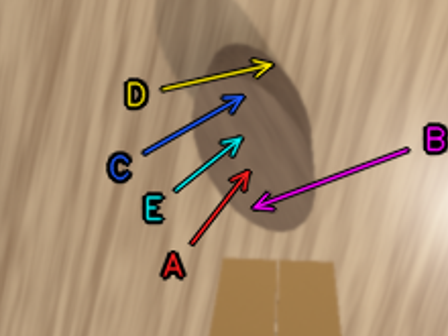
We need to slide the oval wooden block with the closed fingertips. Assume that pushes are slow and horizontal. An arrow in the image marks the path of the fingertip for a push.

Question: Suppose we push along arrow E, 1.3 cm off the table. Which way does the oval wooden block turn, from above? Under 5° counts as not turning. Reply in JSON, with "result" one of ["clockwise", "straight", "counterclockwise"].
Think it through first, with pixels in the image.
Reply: The push goes from [175, 190] to [240, 138].
In the image, it goes mostly right.
The center of mass is at [257, 131]. Projected to the push's height, it's at [258, 123].
The push's line passes through the center of mass.
Pushing right, through the center of mass, slides it with almost no turn.
Answer: {"result": "straight"}
